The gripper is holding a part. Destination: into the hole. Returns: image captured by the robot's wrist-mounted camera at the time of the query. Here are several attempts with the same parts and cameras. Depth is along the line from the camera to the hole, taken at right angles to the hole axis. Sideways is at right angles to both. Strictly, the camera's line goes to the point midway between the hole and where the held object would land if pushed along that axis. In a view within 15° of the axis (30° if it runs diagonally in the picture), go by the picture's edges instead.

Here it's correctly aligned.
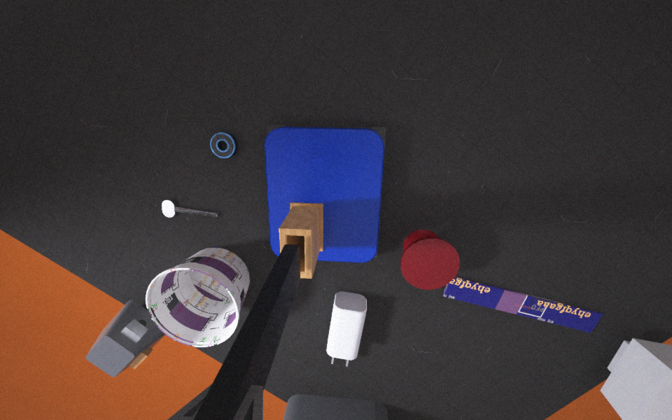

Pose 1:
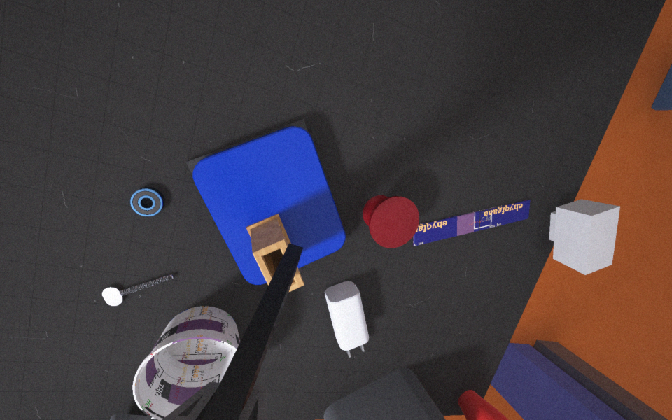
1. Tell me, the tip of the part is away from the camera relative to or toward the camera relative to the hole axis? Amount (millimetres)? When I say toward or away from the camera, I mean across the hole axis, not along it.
Toward, 4.2 mm

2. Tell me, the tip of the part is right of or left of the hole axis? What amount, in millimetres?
Right, 7.5 mm
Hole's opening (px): [279, 269]
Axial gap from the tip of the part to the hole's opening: 3.1 mm

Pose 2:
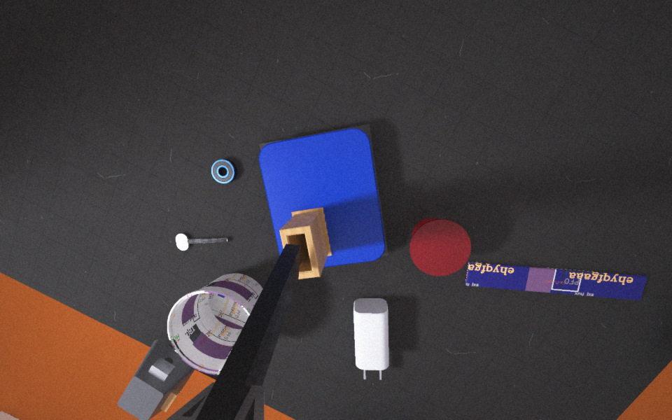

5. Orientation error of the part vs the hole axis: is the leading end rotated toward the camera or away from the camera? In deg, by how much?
Toward, 5°

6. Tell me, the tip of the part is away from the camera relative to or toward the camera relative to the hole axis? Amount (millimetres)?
Away, 1.6 mm

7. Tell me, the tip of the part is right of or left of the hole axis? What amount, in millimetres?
Left, 1.3 mm
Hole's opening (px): [299, 253]
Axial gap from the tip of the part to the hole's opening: 10.8 mm

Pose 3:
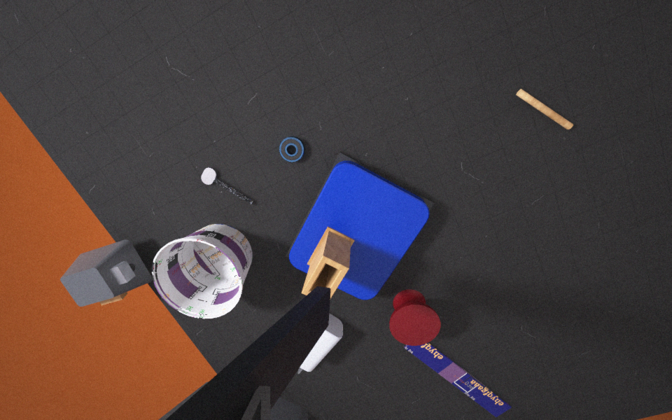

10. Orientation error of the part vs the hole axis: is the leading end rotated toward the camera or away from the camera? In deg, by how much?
Away, 16°

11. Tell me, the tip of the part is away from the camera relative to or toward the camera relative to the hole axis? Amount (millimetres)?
Toward, 1.1 mm

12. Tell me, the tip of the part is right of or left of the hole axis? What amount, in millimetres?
Right, 1.5 mm
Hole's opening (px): [324, 281]
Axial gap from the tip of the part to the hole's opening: 26.1 mm

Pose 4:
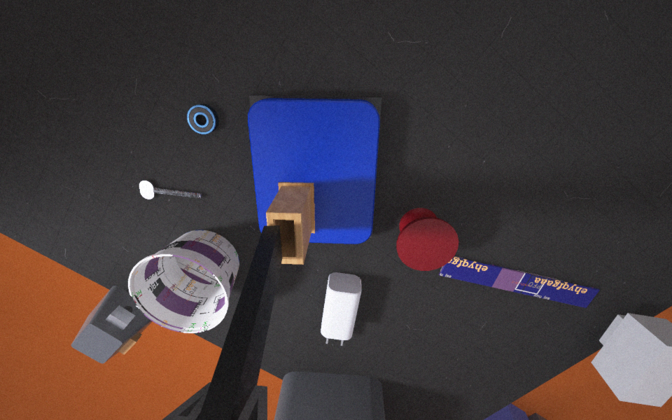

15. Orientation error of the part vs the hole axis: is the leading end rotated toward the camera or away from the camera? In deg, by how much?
Toward, 1°

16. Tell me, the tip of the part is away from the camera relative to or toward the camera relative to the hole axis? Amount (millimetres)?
Away, 3.7 mm

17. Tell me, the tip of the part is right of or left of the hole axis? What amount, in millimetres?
Left, 5.4 mm
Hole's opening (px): [285, 239]
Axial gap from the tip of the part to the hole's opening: 1.0 mm

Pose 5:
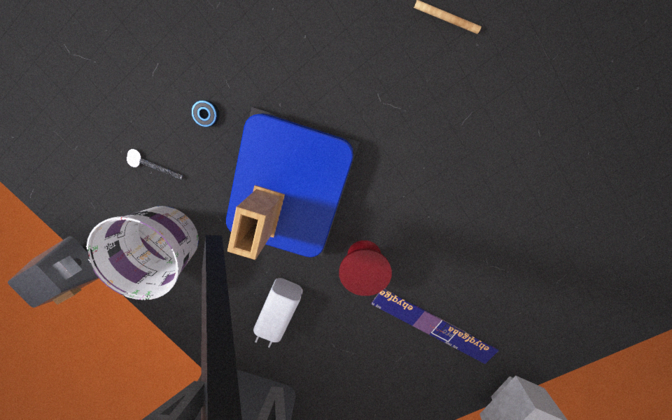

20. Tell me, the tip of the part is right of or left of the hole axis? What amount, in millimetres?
Left, 7.5 mm
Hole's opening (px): [246, 234]
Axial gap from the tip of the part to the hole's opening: 29.8 mm

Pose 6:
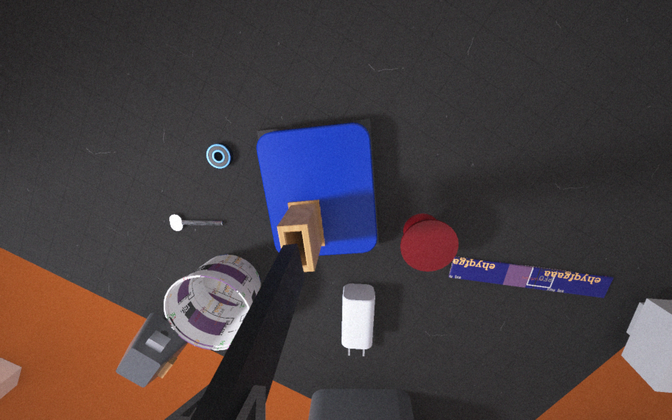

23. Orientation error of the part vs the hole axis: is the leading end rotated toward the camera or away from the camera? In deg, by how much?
0°

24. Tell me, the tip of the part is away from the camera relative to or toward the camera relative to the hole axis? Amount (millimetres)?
Toward, 2.2 mm

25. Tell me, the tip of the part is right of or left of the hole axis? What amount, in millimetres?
Right, 1.6 mm
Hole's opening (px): [296, 249]
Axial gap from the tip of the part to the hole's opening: 17.1 mm

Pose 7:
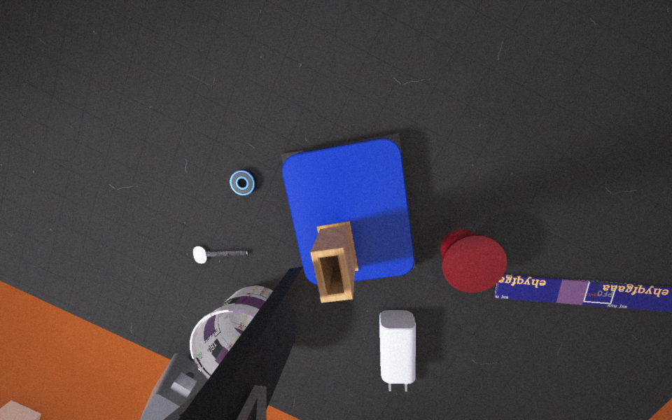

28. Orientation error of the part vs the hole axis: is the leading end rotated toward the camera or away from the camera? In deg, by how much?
Away, 5°

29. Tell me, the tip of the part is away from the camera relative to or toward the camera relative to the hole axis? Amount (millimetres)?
Away, 10.7 mm

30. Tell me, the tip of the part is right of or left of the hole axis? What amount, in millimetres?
Left, 15.7 mm
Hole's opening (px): [332, 276]
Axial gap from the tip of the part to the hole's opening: 1.2 mm
